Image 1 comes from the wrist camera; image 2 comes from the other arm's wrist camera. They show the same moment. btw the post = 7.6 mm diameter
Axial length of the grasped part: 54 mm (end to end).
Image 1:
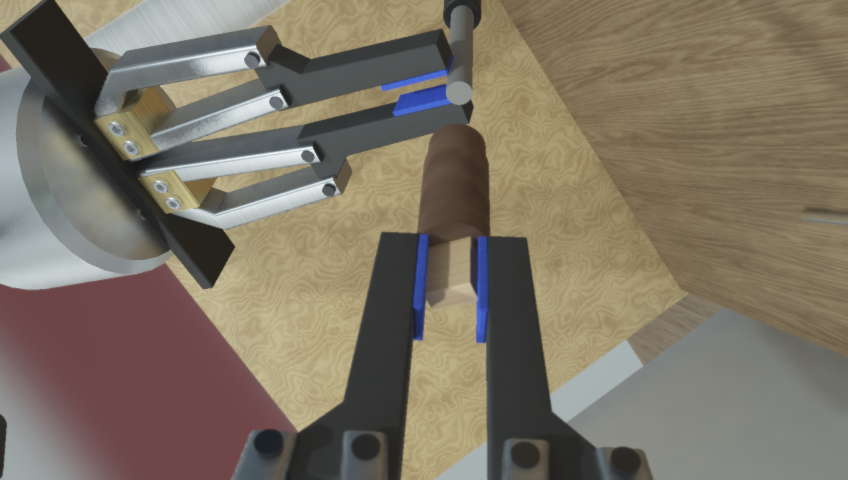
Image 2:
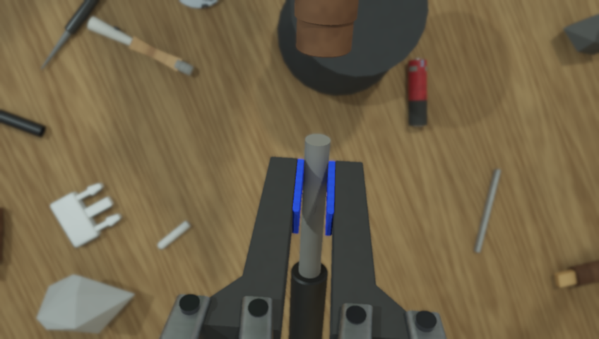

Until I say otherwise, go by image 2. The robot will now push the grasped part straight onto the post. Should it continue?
Yes. It's lined up and straight, so slide it straight on.
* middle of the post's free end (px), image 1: (459, 93)
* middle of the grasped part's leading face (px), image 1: (457, 147)
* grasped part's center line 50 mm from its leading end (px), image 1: (451, 282)
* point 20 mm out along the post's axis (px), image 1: (457, 130)
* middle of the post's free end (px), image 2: (317, 139)
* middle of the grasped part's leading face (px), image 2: (323, 48)
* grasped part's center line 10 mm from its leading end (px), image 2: (325, 10)
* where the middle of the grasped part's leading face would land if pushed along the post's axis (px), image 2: (317, 139)
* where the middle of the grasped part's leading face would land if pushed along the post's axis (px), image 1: (459, 93)

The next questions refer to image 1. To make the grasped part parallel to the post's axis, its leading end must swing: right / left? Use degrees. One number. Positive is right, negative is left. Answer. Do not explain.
0
